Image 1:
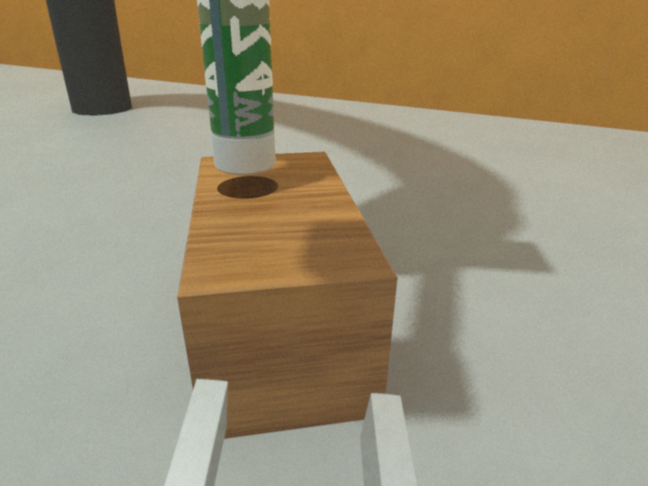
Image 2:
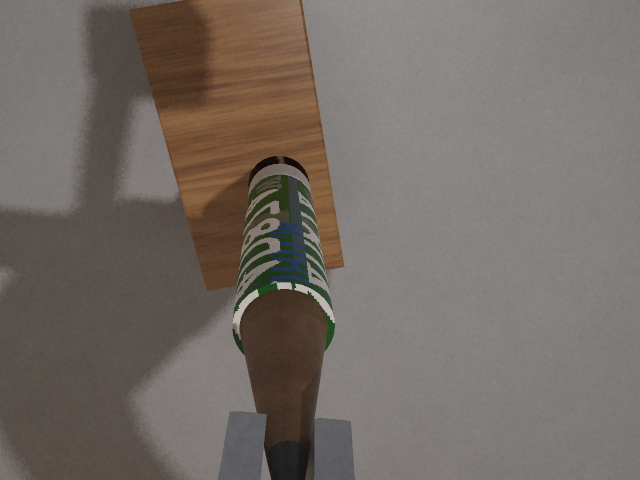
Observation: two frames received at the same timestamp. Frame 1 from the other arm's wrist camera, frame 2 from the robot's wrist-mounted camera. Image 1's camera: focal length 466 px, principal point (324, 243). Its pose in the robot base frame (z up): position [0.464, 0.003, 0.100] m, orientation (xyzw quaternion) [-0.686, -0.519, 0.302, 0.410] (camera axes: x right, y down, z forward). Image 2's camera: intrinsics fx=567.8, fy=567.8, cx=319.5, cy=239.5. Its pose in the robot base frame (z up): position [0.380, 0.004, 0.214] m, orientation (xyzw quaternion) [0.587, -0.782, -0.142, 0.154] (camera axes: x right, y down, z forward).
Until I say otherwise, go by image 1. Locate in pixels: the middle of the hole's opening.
(247, 186)
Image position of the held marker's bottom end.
(245, 165)
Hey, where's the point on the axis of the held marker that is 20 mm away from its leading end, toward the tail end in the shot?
(240, 98)
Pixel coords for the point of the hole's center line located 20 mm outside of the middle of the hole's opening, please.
(243, 122)
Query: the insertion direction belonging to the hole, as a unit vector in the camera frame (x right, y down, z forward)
[-0.01, 0.88, 0.48]
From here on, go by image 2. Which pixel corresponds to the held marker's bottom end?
(279, 192)
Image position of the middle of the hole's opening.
(278, 185)
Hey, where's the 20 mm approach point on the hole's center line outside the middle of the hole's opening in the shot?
(279, 208)
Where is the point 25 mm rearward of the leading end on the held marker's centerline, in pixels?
(280, 223)
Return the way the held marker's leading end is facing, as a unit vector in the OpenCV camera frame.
[-0.07, -0.40, 0.91]
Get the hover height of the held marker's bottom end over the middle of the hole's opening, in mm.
7
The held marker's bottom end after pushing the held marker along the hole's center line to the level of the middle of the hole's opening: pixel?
(279, 185)
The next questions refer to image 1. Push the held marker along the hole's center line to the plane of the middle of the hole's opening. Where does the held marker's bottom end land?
(247, 186)
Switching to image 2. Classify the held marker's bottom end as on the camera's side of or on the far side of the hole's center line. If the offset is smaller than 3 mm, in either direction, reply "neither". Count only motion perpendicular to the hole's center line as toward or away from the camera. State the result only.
neither
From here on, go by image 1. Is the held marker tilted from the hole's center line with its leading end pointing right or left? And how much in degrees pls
0°
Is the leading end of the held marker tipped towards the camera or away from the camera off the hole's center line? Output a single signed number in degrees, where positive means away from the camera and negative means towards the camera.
0
